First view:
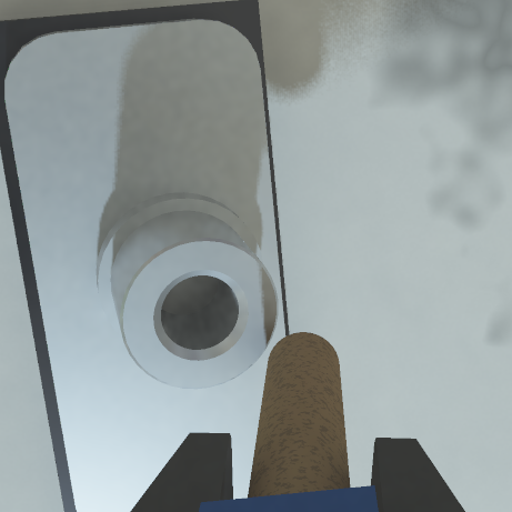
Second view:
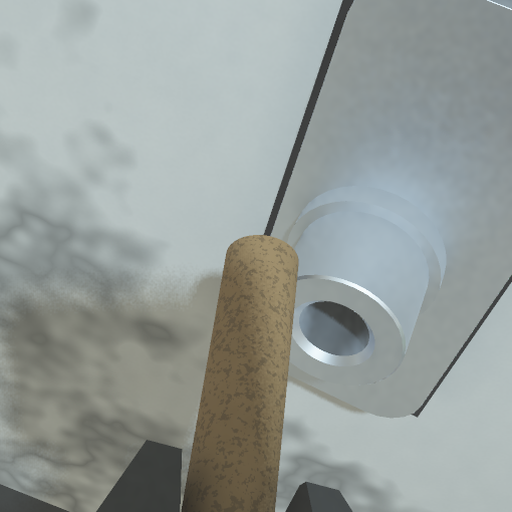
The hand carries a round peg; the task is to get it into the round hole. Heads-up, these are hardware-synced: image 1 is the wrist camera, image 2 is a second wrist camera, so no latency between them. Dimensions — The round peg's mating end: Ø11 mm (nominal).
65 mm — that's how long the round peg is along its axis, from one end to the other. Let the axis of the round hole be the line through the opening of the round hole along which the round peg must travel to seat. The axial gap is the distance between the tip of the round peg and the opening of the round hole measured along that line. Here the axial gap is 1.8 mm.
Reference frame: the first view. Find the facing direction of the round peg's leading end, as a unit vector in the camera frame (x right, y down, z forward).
[0.01, -0.17, 0.99]
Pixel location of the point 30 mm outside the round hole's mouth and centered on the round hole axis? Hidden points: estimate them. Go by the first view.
(247, 405)
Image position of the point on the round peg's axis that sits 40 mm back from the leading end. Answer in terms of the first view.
(299, 496)
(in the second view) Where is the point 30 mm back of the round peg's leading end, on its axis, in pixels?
(237, 440)
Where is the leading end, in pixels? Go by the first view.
(303, 366)
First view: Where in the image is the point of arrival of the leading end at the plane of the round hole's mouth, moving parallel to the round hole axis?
(300, 362)
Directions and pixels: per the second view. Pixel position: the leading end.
(262, 259)
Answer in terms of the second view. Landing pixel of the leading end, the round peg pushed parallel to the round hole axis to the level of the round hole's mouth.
(266, 252)
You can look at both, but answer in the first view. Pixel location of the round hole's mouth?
(201, 315)
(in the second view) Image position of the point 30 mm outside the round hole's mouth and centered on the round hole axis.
(264, 486)
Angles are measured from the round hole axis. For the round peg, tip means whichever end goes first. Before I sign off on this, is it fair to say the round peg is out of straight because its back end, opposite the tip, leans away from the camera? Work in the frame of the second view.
Yes
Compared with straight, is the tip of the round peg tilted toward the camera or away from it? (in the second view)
The tip is tilted 5° toward the camera.
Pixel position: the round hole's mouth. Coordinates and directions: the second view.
(331, 334)
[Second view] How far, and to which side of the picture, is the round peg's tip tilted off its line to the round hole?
17° to the left
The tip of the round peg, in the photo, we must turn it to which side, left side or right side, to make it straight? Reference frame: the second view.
right
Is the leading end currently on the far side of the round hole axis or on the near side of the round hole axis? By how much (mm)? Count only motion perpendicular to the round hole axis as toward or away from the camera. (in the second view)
near side, 10 mm
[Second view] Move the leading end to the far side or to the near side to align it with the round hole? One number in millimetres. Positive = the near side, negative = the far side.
-10
